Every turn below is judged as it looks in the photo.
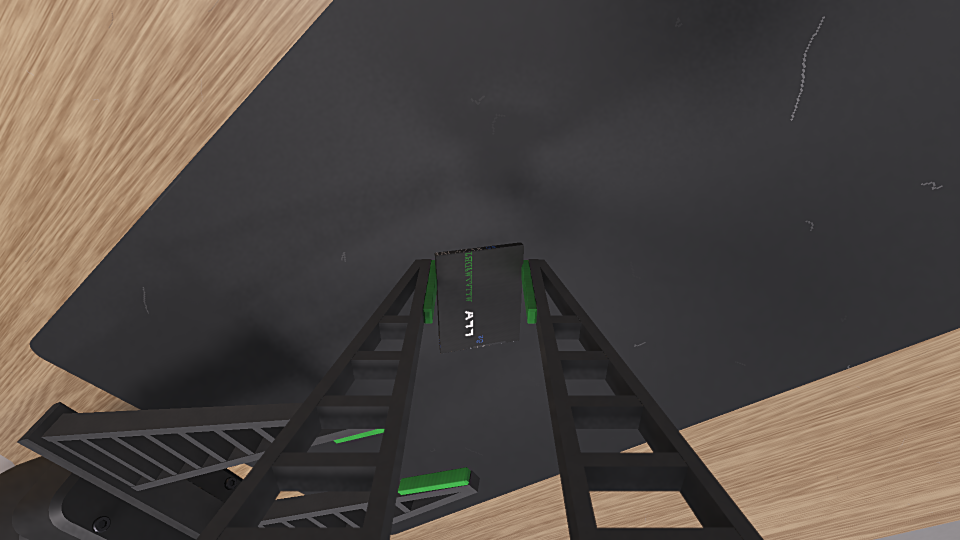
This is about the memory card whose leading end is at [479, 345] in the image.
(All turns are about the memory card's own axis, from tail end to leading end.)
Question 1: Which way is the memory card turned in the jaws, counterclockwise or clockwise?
Counterclockwise
